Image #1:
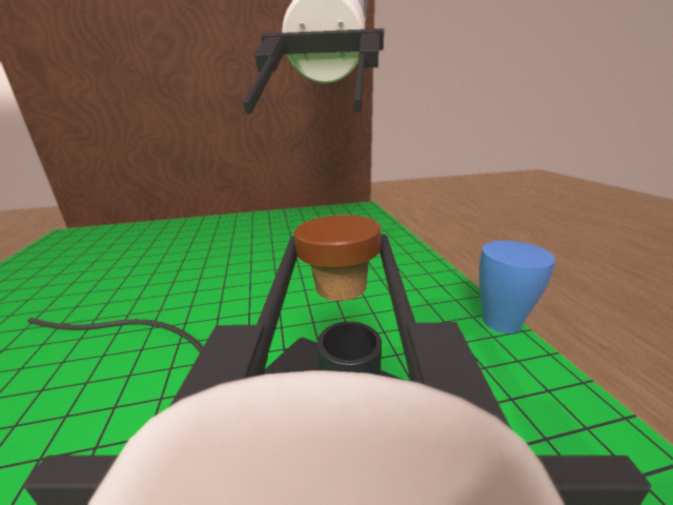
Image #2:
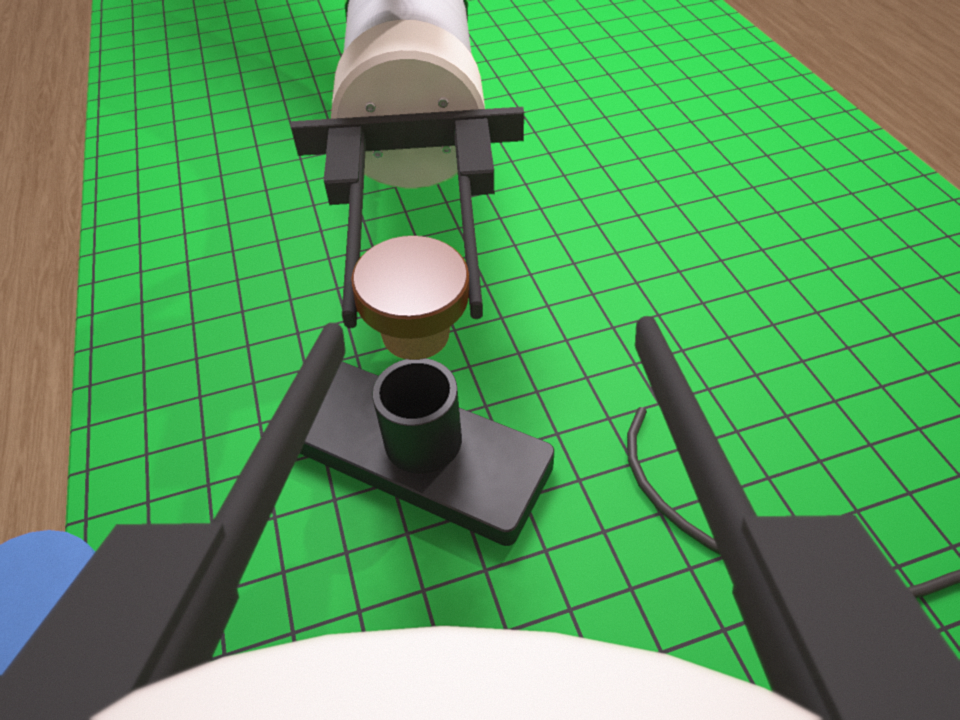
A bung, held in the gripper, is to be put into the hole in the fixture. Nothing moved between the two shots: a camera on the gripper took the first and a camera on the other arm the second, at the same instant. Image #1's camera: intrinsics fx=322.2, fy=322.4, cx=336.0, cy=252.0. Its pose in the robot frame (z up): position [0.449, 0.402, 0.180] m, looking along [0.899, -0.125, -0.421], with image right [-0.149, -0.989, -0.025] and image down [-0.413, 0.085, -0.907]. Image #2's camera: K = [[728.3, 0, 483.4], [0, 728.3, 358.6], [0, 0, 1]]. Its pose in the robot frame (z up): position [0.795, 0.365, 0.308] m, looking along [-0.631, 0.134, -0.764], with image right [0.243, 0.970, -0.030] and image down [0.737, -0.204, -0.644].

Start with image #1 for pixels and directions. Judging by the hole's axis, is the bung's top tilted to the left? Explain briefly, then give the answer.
Bottom at [341, 287]
30 mm back along its center line: [337, 234]
If it were straight, that would be at [340, 235]
The difference has a component of 2.5 px to the left
At about 2.01 px/mm, that's 2.5 / 2.01 = 1.2 mm
Its top leans asin(1.2 / 30) = 2° that way, so its bottom points to the right
Answer: yes
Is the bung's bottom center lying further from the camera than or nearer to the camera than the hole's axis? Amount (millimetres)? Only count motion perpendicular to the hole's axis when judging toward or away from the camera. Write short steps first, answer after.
Image #1: bottom at [341, 287], hole at [349, 340]
Image #2: bottom at [415, 334], hole at [414, 390]
Let g be the gap along the axis, d the offset away from image #1's camera, and s the offset to the right in image #1
s ≈ -4.1 mm
In image #1 it looks 27.5 mm out along the axis: 0.76 g + 0.65 d + 0.01 s = 27.5
In image #2 it looks 22.2 mm out along the axis: 0.62 g - 0.78 d + 0.09 s = 22.2
Solving: g = 36.3 mm, d = -0.1 mm
Answer: nearer, 0.1 mm
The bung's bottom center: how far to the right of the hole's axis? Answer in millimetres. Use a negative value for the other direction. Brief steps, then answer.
Bottom at [341, 287], hole at [349, 340]
Gap along the axis ≈ 36.2 mm
Pushed straight in, it lands at [342, 340]
Its miss has a component of 7.1 px to the left
Scale that way ≈ 1.72 px/mm
Offset = 7.1 / 1.72 = 4.1 mm
Answer: -4.1
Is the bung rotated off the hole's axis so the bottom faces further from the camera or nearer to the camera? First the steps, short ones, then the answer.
If it were straight, the bung would be seen about 59° from end-on
It's seen about 61° from end-on
Its top leans 61 - 59 = 2° further from the camera, so its bottom points nearer to the camera
Answer: nearer
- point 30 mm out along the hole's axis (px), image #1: [349, 296]
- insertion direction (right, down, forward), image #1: [0.02, 0.91, 0.42]
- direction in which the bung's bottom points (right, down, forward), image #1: [0.06, 0.92, 0.39]
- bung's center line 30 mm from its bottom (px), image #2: [410, 281]
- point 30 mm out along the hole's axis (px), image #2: [407, 345]
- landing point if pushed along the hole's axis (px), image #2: [424, 389]
